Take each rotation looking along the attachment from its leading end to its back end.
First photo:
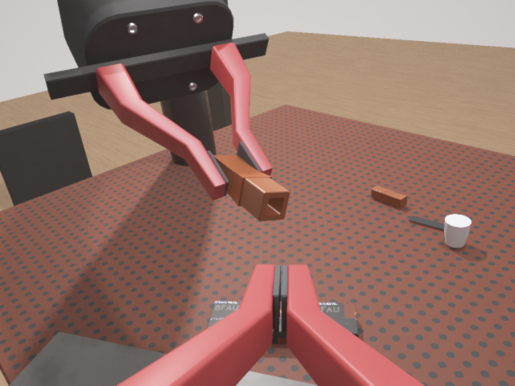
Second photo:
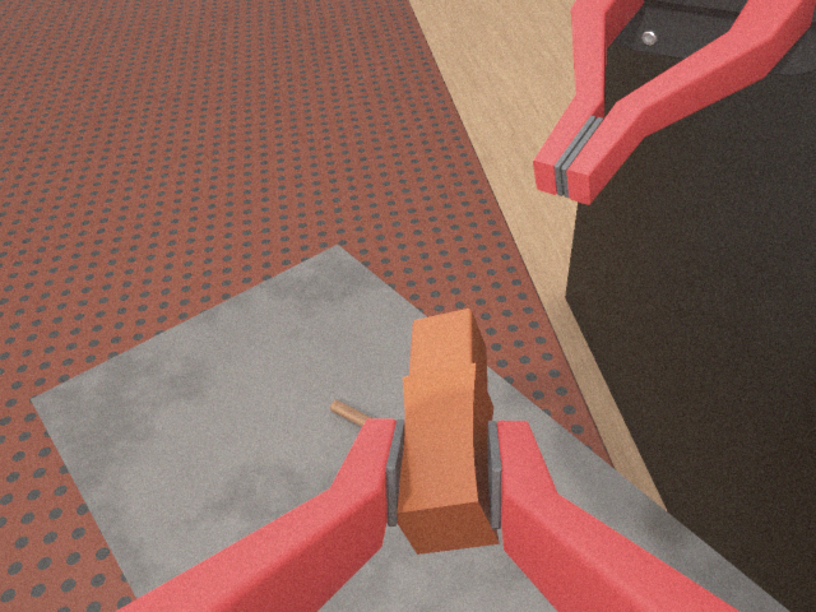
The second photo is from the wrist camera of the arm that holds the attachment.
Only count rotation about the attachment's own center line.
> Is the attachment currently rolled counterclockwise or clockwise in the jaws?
Clockwise
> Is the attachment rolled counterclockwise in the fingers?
No
